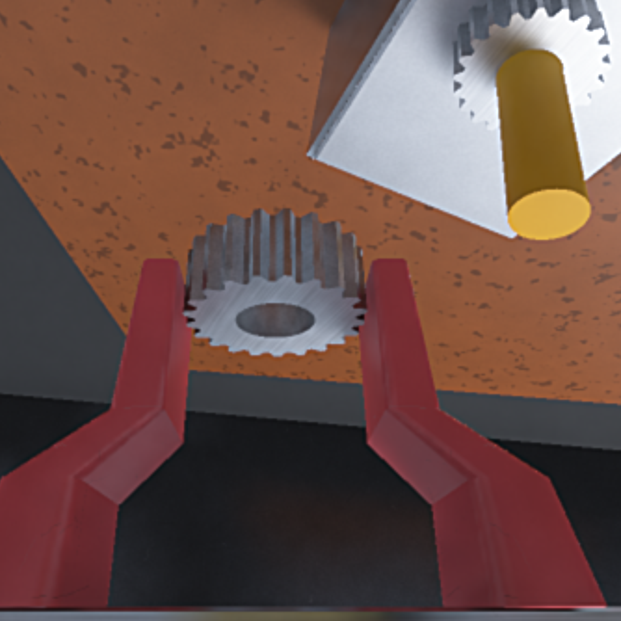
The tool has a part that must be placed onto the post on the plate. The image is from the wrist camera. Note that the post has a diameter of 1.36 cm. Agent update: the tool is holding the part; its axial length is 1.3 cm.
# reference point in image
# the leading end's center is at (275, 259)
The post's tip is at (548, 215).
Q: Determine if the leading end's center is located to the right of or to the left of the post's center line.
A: Left
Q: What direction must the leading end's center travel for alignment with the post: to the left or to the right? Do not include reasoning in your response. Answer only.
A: Right
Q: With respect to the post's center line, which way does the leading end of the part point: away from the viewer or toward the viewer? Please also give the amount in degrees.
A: Toward, 6°
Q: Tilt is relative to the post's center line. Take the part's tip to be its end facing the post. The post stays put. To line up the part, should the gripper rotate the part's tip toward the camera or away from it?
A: Rotate the tip 6° away from the camera.
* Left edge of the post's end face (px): (507, 215)
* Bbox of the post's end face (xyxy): [507, 189, 590, 239]
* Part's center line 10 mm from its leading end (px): (275, 308)
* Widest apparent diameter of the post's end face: 83 px
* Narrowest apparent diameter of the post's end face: 49 px
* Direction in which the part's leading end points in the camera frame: [0.00, -0.87, 0.49]
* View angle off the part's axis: 58°
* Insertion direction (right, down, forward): [0.16, -0.82, 0.56]
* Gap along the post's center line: 12.9 mm
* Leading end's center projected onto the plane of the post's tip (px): (285, 207)
